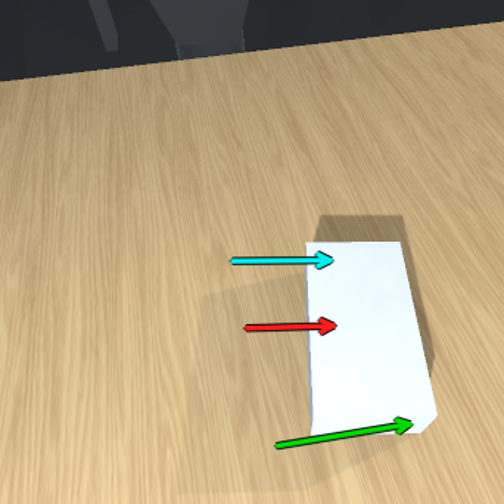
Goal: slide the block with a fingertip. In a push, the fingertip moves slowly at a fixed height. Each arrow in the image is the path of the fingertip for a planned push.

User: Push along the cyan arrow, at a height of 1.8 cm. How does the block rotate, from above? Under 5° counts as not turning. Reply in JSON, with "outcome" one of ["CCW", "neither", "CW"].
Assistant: {"outcome": "CW"}
